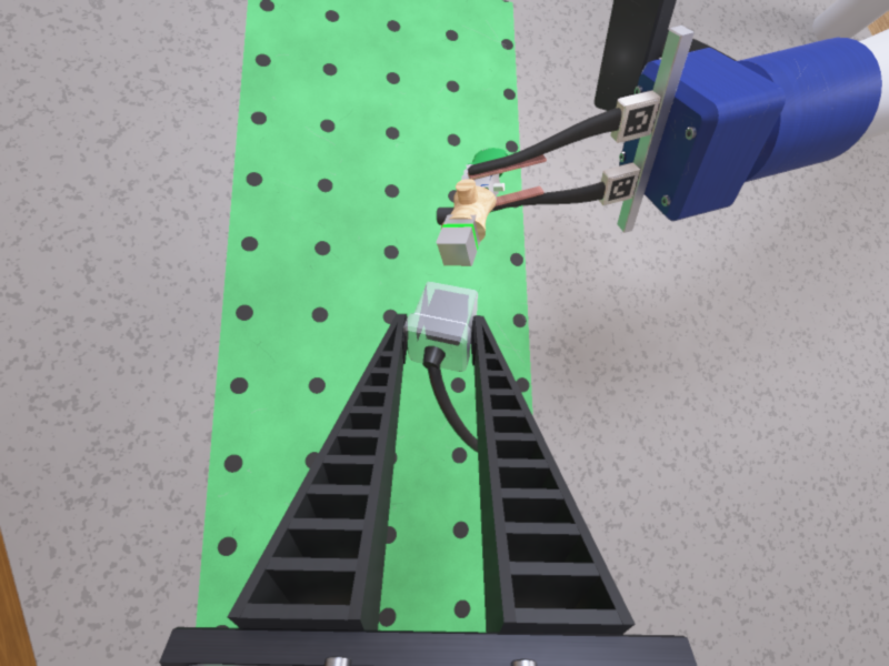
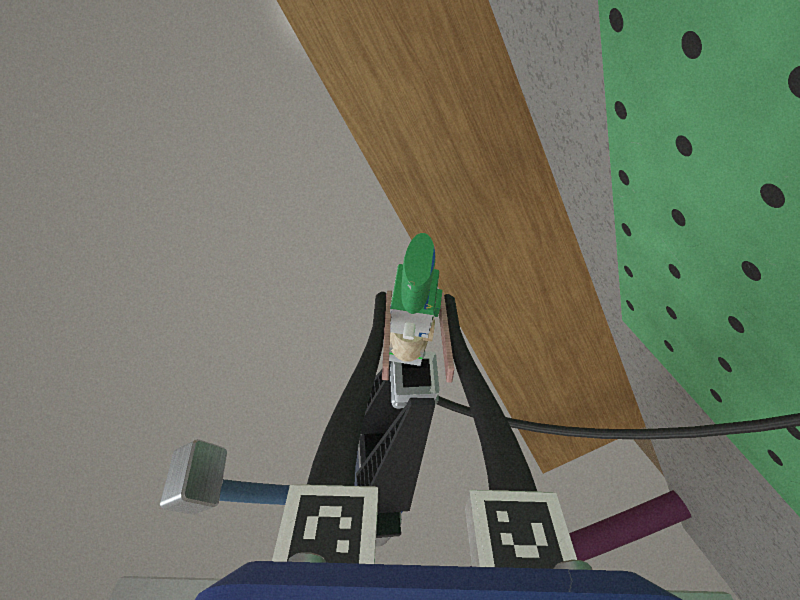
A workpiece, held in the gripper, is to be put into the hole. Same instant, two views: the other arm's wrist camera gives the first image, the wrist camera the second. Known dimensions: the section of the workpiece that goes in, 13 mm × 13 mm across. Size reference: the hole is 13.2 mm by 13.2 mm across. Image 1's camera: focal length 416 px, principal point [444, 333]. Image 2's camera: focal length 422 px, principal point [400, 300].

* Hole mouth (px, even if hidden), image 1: [452, 302]
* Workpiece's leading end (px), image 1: [454, 255]
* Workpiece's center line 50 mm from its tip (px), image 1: [480, 183]
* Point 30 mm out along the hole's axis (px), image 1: [470, 251]
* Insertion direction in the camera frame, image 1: [-0.27, 0.79, -0.55]
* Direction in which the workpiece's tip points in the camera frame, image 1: [-0.27, 0.79, -0.55]
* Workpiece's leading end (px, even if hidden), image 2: [406, 349]
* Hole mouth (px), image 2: [416, 372]
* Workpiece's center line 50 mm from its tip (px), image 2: [414, 298]
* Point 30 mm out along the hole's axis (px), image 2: [421, 352]
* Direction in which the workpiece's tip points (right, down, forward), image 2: [-0.03, 0.43, 0.90]
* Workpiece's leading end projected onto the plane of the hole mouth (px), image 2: [404, 363]
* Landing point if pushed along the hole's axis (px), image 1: [440, 292]

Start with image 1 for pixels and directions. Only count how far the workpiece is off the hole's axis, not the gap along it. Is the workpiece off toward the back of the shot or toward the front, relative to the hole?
Toward the front

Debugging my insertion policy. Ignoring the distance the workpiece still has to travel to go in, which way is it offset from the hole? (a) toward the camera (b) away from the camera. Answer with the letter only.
a

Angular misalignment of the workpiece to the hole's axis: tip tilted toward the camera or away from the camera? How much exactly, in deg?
0°

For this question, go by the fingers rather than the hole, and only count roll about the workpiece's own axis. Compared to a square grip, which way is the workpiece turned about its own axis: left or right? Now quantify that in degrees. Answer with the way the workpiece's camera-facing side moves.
Left, 7°

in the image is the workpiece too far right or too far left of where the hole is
too far left

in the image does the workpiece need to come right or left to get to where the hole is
right

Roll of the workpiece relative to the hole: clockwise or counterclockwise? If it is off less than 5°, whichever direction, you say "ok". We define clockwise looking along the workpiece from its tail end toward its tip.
Clockwise

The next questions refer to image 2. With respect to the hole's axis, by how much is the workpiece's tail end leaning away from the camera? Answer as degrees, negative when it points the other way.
0
